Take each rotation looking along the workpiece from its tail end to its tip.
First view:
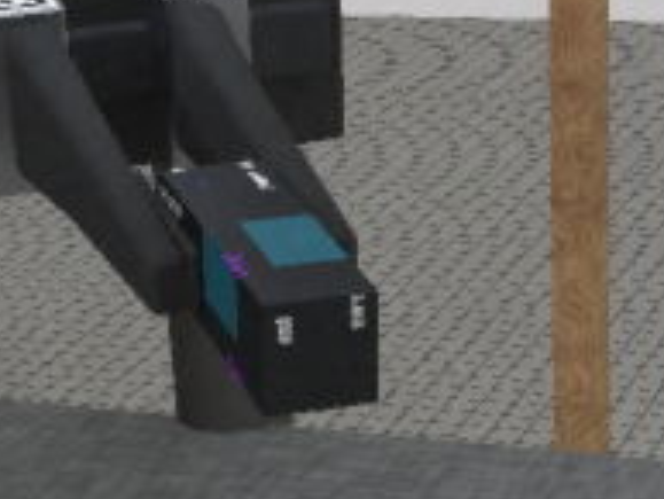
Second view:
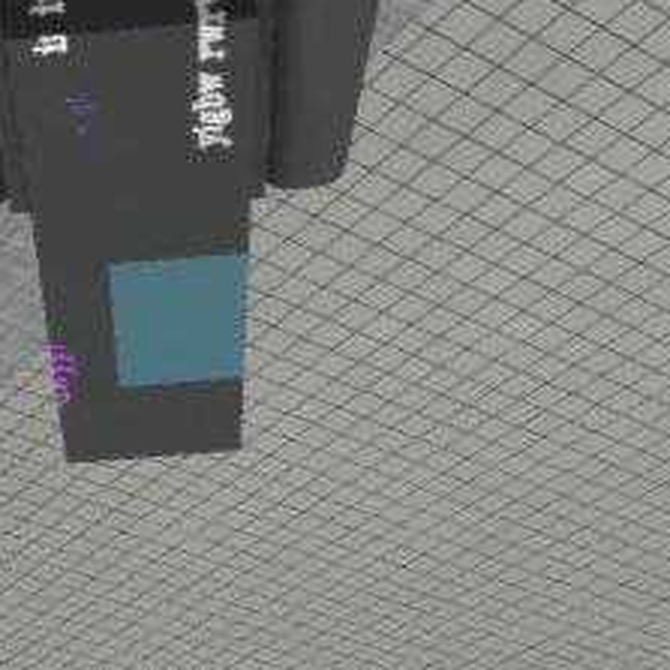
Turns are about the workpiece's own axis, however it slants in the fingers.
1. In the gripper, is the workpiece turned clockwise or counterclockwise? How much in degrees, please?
counterclockwise, 2 deg
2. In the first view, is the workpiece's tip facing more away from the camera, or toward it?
toward
